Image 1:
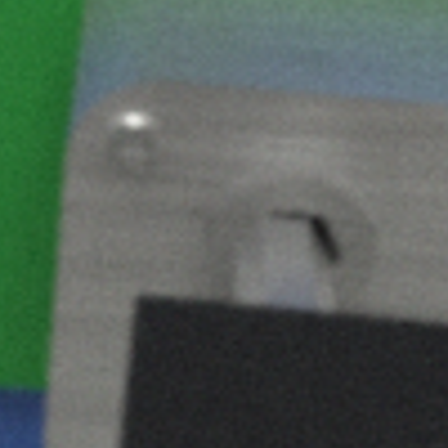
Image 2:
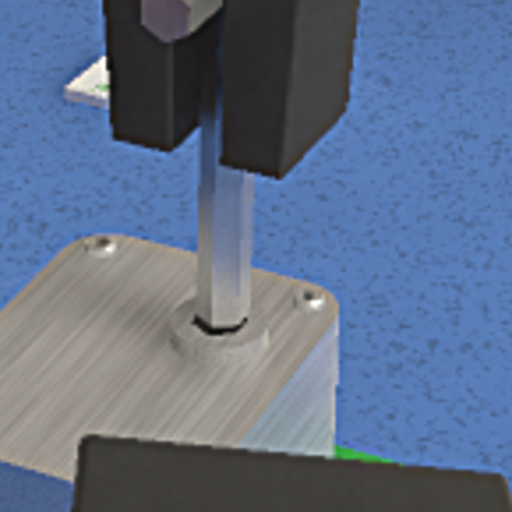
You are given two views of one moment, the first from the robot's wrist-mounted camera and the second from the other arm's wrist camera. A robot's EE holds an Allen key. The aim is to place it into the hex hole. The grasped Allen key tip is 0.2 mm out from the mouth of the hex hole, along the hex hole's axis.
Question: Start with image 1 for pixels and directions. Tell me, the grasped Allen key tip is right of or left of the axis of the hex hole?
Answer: Left

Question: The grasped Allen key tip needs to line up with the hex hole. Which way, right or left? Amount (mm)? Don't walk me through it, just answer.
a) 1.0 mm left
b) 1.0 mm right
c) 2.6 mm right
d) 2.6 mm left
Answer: b

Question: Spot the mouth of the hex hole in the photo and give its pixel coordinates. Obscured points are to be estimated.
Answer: (293, 251)

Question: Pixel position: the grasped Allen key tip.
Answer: (281, 251)

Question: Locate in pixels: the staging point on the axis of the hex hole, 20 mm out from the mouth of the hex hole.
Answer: (306, 381)

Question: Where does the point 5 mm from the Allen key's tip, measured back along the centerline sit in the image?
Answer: (283, 280)

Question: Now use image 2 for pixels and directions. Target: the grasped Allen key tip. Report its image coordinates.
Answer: (222, 315)

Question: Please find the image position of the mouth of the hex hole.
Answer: (219, 320)

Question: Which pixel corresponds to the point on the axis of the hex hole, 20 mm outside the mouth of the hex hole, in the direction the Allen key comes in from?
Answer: (219, 205)

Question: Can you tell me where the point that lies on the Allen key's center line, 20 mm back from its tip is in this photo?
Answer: (225, 199)

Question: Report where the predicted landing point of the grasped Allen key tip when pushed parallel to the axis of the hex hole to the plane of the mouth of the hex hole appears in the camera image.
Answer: (222, 317)

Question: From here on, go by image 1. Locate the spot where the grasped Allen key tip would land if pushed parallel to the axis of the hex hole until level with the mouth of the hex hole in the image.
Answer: (280, 250)

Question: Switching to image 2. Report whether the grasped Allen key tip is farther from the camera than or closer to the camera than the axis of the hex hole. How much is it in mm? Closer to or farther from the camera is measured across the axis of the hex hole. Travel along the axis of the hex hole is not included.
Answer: Farther, 1.0 mm
